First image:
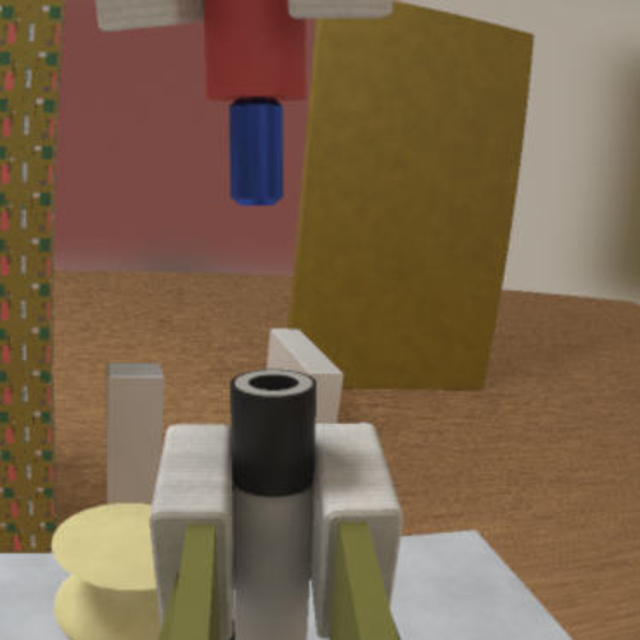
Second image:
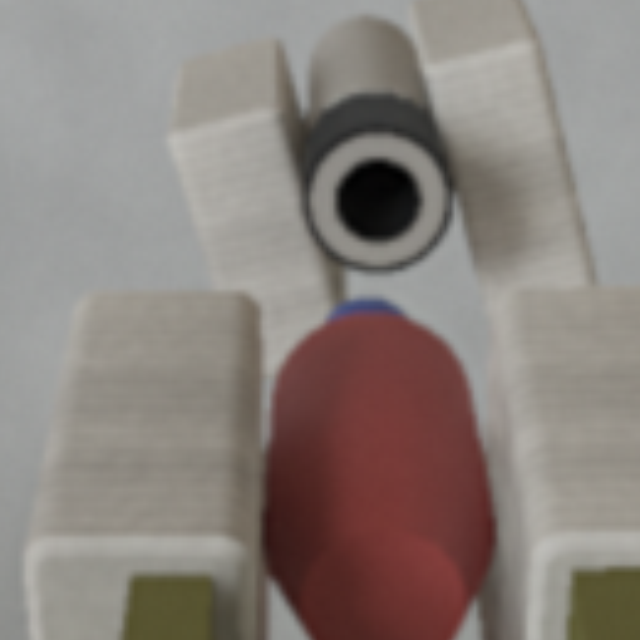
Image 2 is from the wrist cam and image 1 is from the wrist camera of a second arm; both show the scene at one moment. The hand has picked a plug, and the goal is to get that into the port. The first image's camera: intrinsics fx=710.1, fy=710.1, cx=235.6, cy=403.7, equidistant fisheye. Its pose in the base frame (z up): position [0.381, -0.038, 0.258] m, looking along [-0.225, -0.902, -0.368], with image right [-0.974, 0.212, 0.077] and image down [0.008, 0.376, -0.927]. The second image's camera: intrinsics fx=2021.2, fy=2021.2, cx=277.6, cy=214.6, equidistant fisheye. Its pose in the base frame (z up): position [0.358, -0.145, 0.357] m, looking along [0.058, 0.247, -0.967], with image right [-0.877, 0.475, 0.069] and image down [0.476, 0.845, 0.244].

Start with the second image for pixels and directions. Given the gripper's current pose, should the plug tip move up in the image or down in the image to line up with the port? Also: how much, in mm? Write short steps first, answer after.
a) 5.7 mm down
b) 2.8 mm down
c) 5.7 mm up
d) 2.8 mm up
Leading end at (367, 339), port at (378, 200)
Gap along the axis ≈ 20.2 mm
Pushed straight in, it lands at (361, 242)
Its miss has a component of 41.9 px down in the image
Scale that way ≈ 14.92 px/mm
Offset = 41.9 / 14.92 = 2.8 mm
Answer: d
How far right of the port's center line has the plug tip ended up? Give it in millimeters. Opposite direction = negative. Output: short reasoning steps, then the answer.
Leading end at (367, 339), port at (378, 200)
Gap along the axis ≈ 20.2 mm
Pushed straight in, it lands at (361, 242)
Its miss has a component of 15.9 px left
Scale that way ≈ 15.43 px/mm
Offset = 15.9 / 15.43 = 1.0 mm
Answer: -1.0
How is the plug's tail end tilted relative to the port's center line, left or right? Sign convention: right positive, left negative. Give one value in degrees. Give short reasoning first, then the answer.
Leading end at (367, 339)
30 mm back along its center line: (380, 566)
If it were straight, that would be at (380, 566)
The difference has a component of 0.0 px left
At about 24.15 px/mm, that's 0.0 / 24.15 = 0.0 mm
Its tail end leans asin(0.0 / 30) = 0° that way
Answer: 0
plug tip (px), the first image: (257, 204)
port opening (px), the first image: (273, 382)
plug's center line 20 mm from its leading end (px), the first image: (254, 13)
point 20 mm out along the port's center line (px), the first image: (273, 204)
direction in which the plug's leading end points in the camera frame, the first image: [0.01, 0.94, 0.35]
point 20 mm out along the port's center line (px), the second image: (386, 290)
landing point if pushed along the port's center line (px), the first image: (258, 390)
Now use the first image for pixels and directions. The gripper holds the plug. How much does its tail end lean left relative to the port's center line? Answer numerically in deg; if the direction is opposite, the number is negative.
0
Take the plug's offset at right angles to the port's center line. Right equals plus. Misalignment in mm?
-1.7 mm
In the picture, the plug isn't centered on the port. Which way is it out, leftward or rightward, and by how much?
Leftward, 1.7 mm
